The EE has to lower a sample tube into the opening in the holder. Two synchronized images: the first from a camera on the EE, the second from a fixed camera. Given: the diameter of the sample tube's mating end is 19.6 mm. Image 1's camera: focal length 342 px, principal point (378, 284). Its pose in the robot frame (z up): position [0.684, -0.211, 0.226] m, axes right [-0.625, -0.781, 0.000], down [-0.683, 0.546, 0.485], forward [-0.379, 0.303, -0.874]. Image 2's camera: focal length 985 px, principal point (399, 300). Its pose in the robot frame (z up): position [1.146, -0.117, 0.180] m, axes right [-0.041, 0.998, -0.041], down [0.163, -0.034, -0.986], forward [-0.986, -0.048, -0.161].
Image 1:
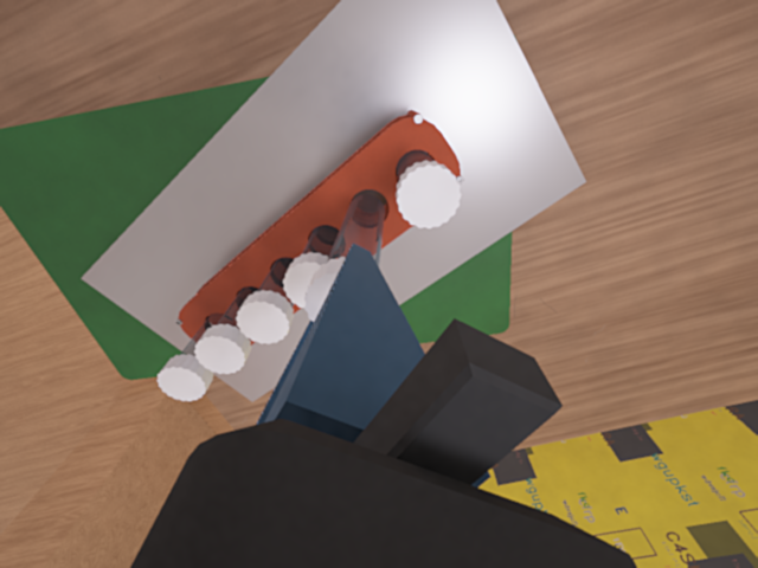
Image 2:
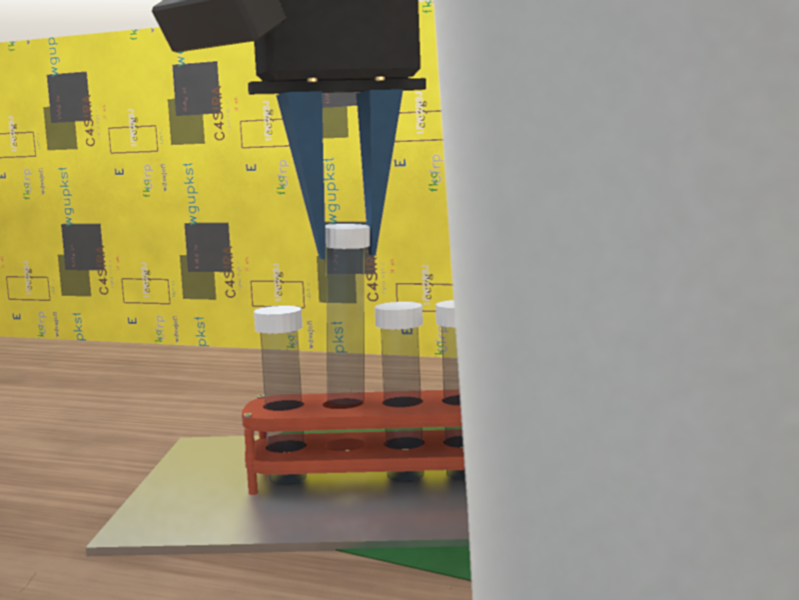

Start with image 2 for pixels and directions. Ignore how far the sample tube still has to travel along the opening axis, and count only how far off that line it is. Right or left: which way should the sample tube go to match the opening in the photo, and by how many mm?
Left, 1.5 mm
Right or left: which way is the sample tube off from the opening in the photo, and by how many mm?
Right, 1.5 mm
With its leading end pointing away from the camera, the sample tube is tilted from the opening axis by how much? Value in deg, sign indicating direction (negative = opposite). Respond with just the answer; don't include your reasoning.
1
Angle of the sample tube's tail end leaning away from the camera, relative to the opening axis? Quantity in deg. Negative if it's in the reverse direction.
-1
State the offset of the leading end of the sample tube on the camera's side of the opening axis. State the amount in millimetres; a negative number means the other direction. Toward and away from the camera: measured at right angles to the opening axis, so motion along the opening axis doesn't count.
0.2
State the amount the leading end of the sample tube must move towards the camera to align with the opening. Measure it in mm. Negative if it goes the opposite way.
-0.2
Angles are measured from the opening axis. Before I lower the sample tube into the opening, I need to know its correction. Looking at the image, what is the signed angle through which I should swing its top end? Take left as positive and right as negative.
3°
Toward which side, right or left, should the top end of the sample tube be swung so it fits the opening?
left
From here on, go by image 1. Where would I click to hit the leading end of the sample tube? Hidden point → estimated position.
(366, 211)
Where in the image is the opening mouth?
(369, 209)
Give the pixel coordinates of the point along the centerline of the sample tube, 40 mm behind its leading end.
(359, 240)
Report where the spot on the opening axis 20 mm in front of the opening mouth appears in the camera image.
(368, 221)
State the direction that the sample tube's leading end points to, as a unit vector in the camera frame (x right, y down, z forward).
[0.05, -0.50, 0.86]
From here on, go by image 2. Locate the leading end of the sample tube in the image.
(345, 400)
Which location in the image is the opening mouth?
(342, 403)
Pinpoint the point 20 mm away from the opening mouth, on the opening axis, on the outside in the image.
(340, 366)
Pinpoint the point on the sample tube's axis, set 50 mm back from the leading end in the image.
(345, 307)
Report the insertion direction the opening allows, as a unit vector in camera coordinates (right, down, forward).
[0.04, 0.99, 0.16]
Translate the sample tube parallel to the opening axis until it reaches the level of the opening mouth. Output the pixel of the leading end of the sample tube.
(345, 403)
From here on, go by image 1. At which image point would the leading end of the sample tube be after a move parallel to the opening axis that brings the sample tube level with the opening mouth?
(366, 210)
